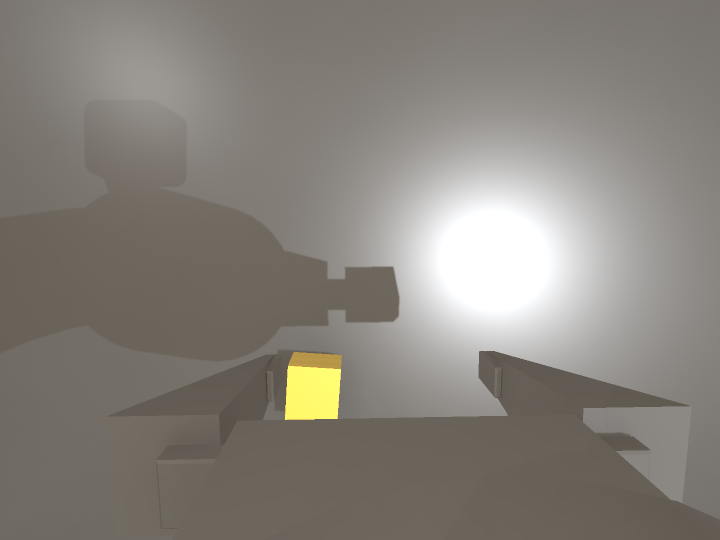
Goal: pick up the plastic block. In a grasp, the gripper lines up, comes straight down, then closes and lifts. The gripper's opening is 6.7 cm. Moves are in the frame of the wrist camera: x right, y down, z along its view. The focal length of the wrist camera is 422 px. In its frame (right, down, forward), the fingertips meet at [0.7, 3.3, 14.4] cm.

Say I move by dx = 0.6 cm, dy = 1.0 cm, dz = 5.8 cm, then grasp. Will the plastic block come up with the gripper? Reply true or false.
false

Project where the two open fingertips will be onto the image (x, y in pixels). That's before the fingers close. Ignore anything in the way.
[316, 359] and [456, 356]

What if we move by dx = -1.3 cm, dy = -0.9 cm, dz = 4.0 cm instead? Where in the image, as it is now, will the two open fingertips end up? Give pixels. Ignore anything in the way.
[270, 323] and [423, 321]

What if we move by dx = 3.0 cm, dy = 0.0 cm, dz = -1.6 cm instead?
[371, 379] and [590, 375]

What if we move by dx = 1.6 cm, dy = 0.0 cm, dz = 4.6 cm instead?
[336, 343] and [485, 341]

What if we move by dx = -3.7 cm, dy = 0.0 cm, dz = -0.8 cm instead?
[160, 373] and [369, 369]

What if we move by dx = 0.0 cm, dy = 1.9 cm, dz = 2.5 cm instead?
[293, 399] and [461, 396]

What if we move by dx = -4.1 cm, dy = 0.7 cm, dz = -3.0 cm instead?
[108, 421] and [359, 416]

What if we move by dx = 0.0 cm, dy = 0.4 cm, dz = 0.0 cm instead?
[282, 378] and [478, 375]
